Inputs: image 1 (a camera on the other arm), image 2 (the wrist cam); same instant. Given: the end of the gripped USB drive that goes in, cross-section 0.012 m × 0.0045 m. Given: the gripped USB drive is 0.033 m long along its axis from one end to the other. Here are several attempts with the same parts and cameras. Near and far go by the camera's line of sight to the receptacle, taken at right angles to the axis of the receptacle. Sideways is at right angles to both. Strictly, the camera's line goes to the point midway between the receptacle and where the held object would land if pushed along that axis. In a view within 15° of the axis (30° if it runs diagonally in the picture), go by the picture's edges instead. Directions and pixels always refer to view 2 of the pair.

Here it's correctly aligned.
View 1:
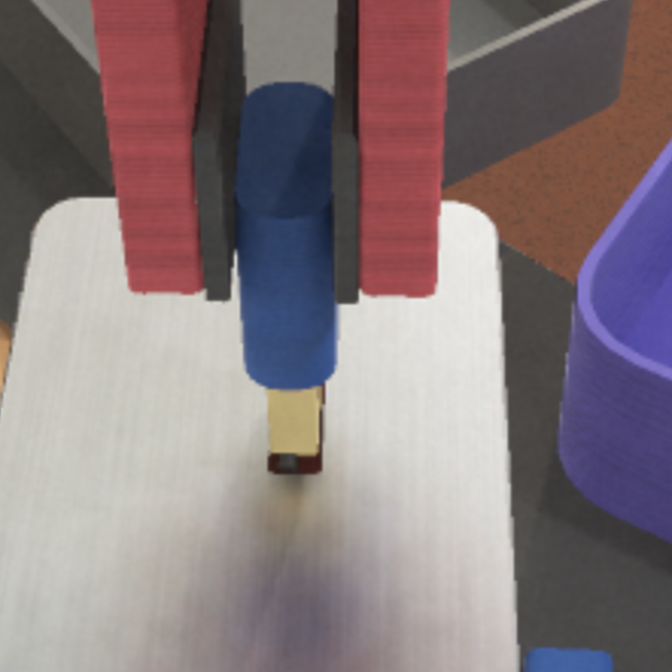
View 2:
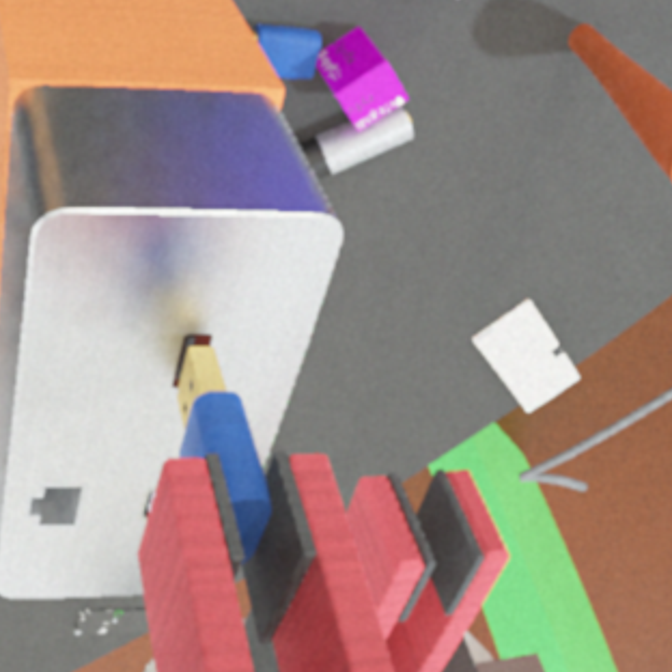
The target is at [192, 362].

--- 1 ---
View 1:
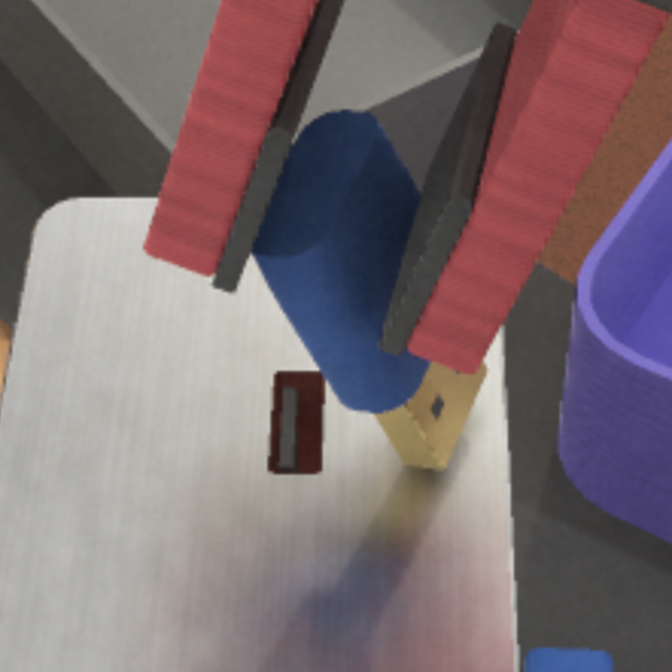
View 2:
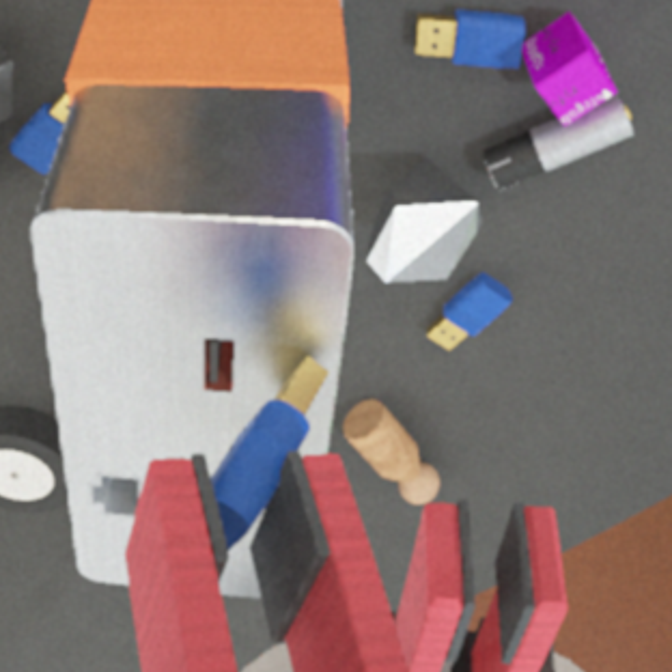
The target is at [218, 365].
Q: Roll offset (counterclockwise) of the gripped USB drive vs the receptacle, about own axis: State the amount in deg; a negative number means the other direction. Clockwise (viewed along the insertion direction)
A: -23
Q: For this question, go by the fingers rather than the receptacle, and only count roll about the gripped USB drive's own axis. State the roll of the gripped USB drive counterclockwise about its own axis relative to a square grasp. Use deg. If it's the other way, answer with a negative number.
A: -9

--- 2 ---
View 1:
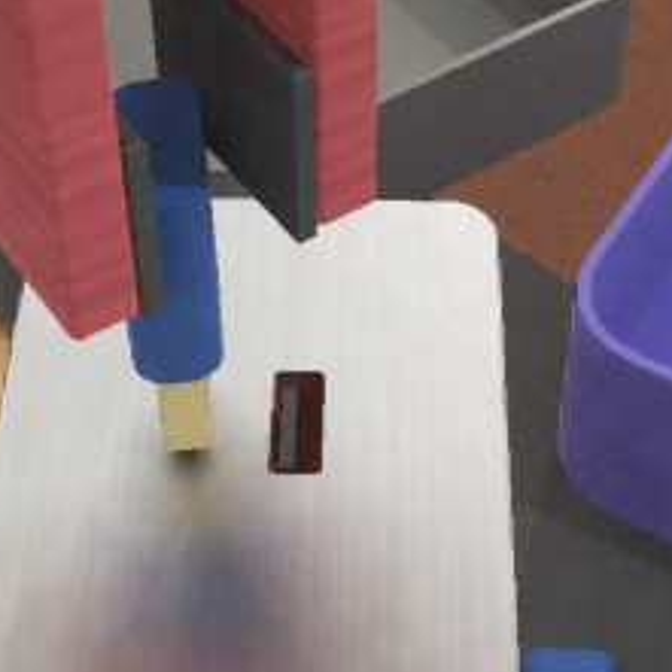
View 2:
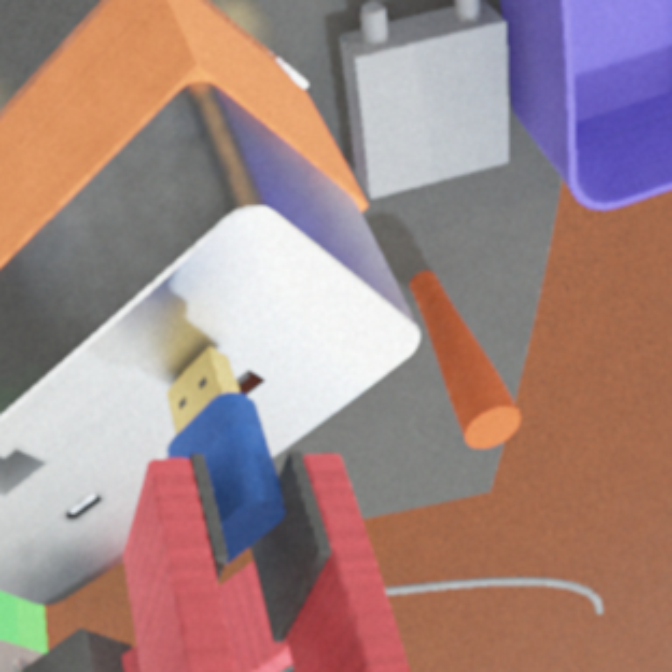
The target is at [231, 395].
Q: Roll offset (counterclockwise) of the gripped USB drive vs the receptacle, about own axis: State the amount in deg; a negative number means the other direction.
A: +7
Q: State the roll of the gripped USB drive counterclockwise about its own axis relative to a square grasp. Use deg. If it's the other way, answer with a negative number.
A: -28
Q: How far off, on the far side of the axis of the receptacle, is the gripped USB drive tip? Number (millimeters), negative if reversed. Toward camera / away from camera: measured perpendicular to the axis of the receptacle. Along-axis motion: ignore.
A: -9.4

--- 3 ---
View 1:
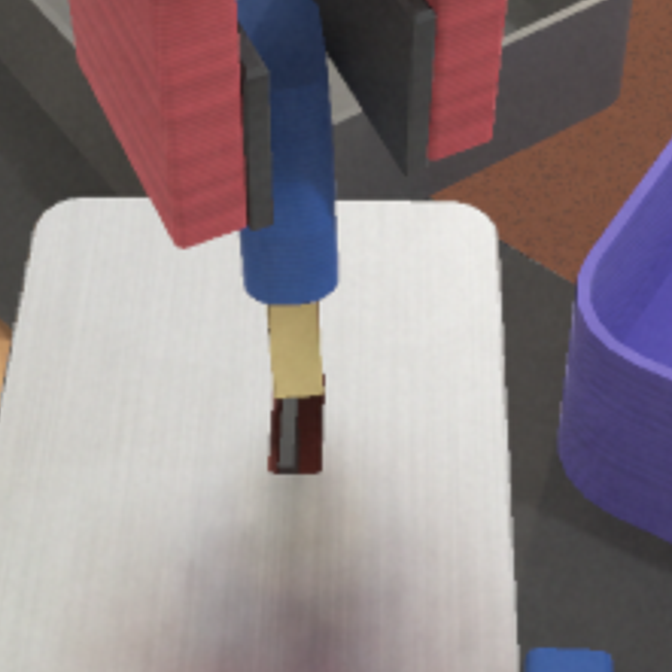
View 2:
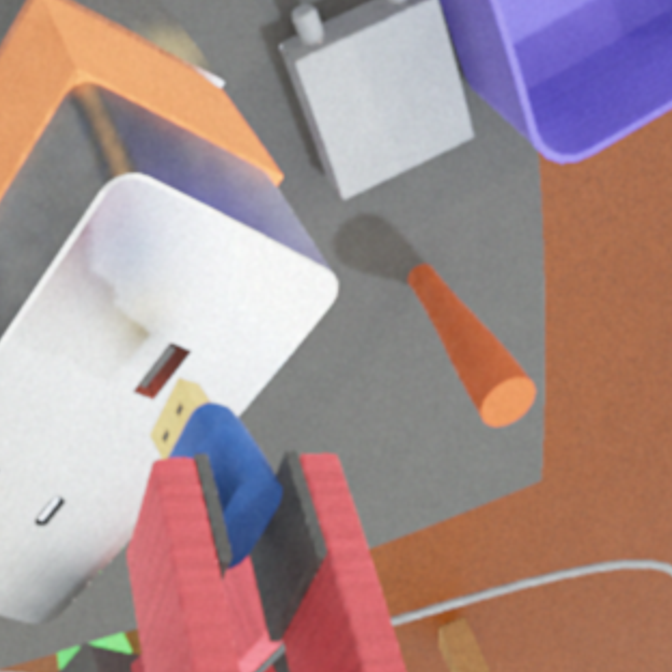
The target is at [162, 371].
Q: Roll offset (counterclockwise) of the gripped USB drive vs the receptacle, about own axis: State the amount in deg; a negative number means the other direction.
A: +6
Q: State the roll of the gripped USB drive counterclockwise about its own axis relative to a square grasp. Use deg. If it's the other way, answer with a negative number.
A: -19
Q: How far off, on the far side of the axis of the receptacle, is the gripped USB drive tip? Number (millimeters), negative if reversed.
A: +0.2

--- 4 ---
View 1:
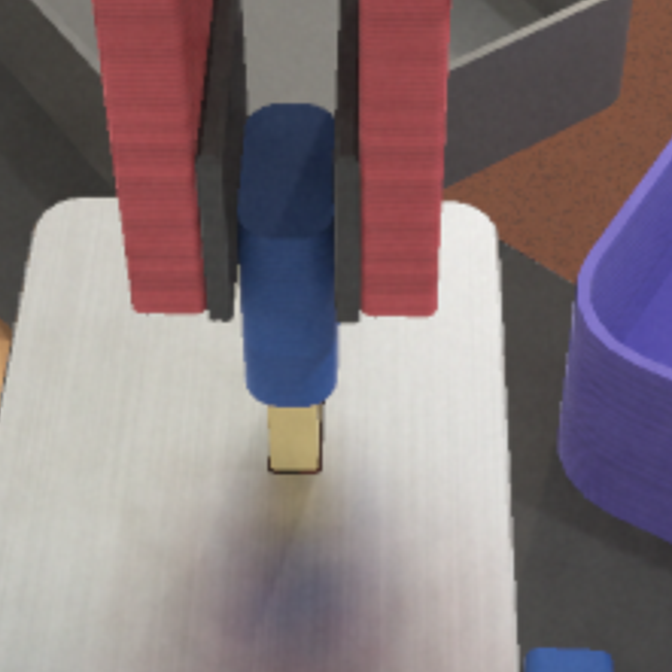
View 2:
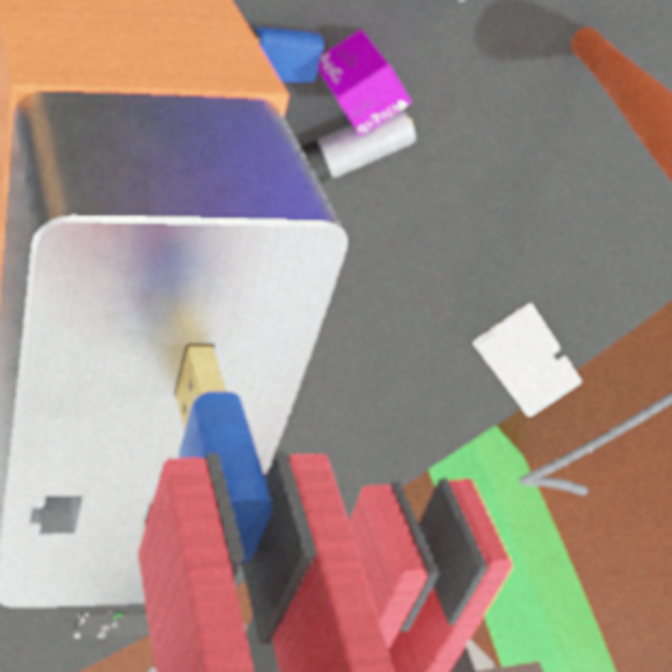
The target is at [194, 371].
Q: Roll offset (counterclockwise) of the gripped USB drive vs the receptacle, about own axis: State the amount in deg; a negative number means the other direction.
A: 0
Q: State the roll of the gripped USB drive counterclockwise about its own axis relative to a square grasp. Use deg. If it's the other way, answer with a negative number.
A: 0
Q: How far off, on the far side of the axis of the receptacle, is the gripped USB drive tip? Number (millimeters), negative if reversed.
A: +0.1
